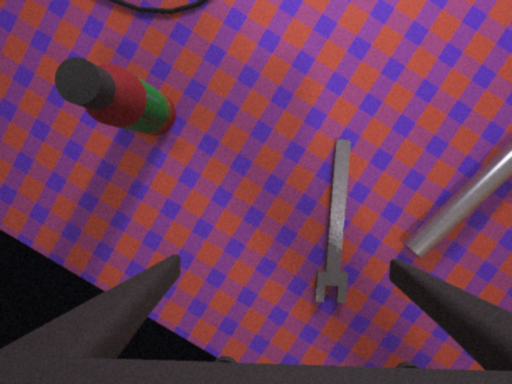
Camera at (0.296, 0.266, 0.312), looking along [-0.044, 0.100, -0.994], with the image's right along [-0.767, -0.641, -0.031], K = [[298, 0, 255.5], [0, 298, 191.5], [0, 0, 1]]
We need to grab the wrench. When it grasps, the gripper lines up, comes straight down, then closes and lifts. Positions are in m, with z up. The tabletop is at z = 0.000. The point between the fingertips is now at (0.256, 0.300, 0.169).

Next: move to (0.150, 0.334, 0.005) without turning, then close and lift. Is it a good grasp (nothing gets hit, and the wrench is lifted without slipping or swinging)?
Yes

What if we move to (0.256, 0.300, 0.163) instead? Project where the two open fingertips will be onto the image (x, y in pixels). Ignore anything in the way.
(183, 260) and (384, 265)

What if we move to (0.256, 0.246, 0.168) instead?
(250, 180) and (466, 183)

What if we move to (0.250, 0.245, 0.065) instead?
(262, 176) and (388, 178)

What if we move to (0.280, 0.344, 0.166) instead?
(94, 295) and (293, 300)
